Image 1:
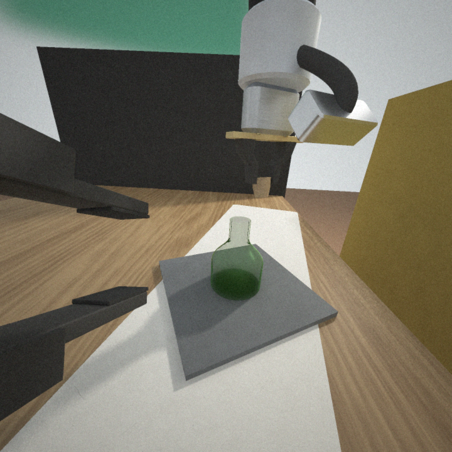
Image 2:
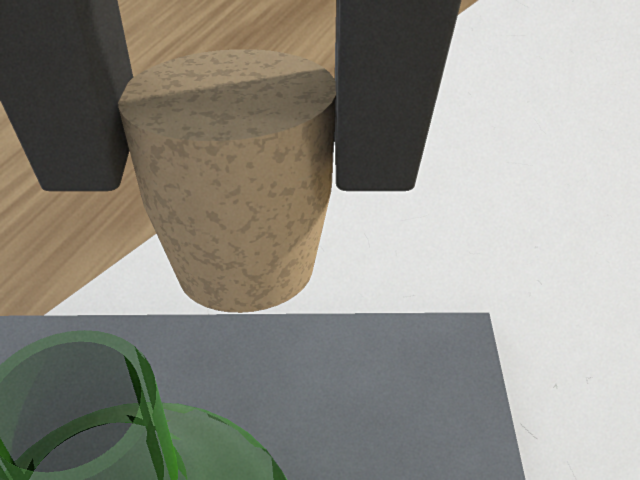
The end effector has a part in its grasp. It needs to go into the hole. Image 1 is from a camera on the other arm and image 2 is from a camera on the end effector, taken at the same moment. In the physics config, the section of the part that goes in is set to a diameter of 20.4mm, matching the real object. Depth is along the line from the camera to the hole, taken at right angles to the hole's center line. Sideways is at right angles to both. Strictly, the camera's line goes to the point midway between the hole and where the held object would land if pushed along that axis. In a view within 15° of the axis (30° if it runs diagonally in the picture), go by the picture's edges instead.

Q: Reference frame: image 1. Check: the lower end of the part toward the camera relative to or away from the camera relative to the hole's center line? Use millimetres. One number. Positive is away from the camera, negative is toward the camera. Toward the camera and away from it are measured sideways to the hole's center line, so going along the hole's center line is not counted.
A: 16

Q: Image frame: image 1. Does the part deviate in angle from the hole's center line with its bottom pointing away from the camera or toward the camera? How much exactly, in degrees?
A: Toward, 8°

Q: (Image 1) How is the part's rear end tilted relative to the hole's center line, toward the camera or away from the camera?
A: Away

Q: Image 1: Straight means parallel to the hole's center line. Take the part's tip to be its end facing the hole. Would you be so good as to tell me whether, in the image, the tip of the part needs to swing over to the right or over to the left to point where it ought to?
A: It needs to swing 7° over to the left.

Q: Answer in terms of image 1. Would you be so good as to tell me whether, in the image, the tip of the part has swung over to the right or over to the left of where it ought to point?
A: It has swung 7° over to the right.
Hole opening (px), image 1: (240,219)
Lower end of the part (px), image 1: (261,196)
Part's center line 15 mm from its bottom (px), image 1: (261,183)
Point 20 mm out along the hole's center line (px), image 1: (241,203)
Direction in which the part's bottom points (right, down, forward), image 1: [0.05, 0.97, 0.24]
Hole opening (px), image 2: (65,402)
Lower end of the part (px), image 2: (246,268)
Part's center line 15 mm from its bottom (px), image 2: (234,155)
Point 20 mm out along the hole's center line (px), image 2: (25,311)
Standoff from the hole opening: 26 mm
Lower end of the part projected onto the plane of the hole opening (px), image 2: (258,392)
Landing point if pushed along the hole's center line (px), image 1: (258,217)
